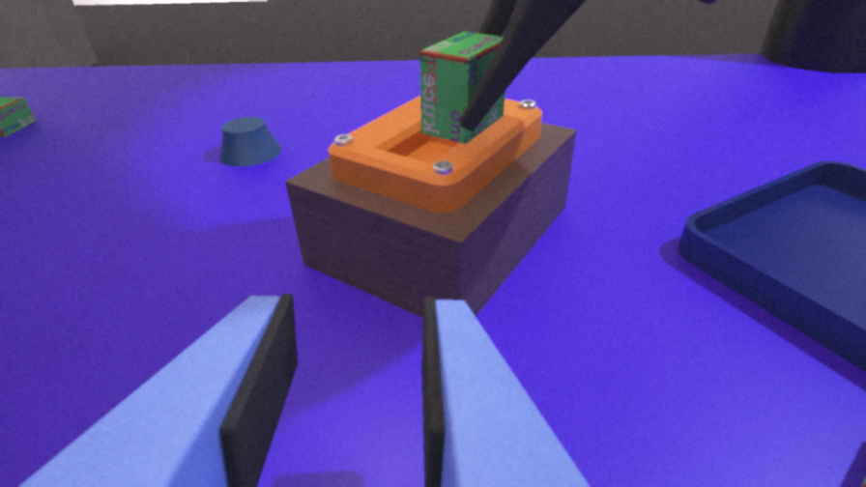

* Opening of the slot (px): [428, 137]
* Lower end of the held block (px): [463, 125]
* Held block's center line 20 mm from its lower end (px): [465, 56]
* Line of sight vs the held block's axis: 67°
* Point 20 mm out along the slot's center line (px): [426, 74]
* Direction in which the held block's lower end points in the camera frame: [0.01, 0.81, 0.59]
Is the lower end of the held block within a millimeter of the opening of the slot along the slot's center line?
No
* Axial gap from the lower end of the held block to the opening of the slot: 6.3 mm
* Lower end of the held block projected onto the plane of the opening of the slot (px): [463, 144]
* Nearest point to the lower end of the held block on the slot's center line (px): [428, 118]
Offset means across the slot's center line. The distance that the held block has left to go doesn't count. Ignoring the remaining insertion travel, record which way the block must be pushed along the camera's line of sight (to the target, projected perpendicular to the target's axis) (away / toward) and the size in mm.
Away, 6.0 mm
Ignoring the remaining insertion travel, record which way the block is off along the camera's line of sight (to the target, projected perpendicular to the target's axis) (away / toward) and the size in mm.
Toward, 6.0 mm
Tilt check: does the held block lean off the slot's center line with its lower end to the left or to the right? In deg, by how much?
Left, 1°
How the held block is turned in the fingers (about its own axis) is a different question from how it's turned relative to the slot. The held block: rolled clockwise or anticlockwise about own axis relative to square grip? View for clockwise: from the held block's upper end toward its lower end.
Clockwise
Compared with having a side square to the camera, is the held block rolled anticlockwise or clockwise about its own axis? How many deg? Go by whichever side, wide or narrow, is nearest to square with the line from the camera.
Clockwise, 28°
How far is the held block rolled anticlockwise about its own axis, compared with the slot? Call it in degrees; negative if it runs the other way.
1
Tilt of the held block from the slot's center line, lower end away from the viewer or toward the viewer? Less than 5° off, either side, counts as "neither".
neither
